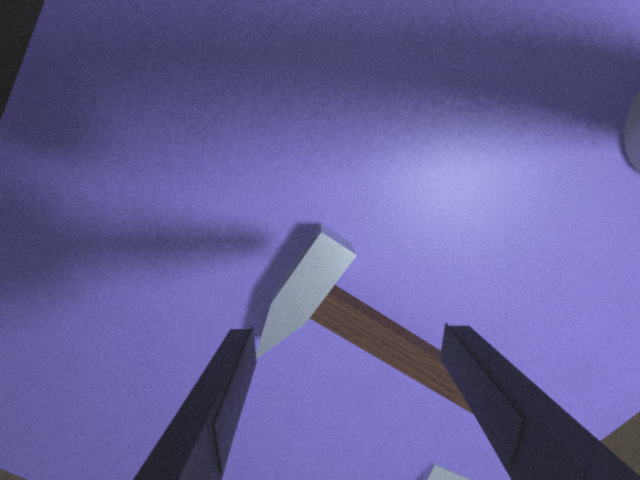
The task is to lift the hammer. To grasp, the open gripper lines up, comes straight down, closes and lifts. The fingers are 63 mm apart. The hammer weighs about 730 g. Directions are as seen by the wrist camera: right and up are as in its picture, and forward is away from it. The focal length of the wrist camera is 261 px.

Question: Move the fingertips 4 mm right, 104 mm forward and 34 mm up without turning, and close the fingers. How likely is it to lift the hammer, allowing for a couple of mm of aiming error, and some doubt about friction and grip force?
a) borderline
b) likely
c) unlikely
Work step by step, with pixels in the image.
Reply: Open fingertips: (295, 242) and (381, 240)
Their height above the table: 20 mm
Way in: clear.
The fingers overlap it by 10 mm from their tips.
They meet a corner or a slope.
That's too steep for friction to hold.
Answer: c

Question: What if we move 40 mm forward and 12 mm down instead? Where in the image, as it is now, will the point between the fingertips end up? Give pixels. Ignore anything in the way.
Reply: (339, 335)

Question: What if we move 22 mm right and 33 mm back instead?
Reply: (468, 404)

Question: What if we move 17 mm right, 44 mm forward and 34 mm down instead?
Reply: (373, 376)

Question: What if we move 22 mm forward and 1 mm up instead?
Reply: (343, 320)

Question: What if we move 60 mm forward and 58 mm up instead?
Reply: (337, 198)

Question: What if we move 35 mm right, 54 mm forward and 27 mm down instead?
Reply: (402, 353)

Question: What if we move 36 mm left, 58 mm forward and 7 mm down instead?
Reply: (272, 315)

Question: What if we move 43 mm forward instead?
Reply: (339, 309)
